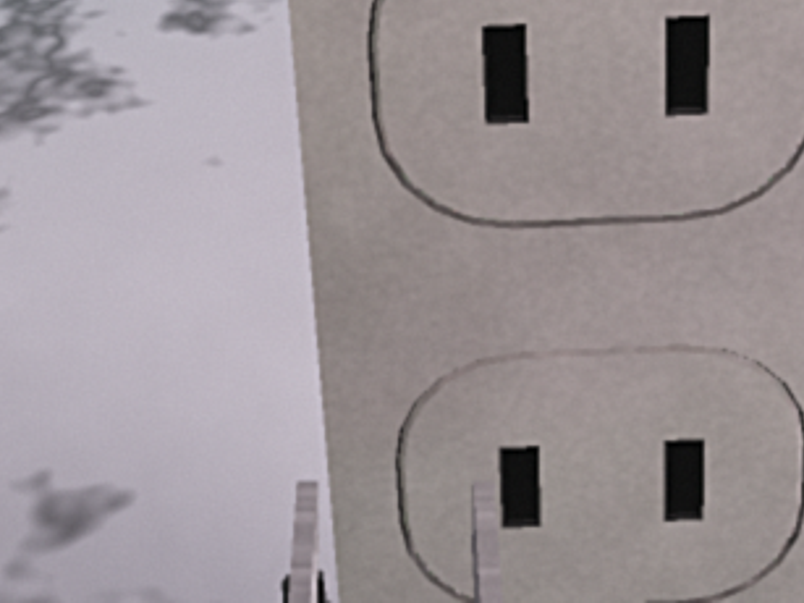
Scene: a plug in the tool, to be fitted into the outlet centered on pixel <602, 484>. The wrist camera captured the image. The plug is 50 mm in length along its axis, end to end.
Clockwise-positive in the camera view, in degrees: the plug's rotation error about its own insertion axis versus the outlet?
3°
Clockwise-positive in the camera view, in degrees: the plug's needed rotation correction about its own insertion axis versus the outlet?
-3°
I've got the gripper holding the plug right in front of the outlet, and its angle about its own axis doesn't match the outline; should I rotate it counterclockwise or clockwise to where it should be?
Rotate it 3° counterclockwise.
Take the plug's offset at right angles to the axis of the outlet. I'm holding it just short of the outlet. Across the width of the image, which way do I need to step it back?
To the right.
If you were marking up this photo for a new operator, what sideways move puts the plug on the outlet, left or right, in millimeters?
Right, 15.6 mm
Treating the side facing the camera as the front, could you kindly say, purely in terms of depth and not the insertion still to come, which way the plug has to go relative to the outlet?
Toward the back
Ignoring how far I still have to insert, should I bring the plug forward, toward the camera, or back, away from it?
I should bring it back.
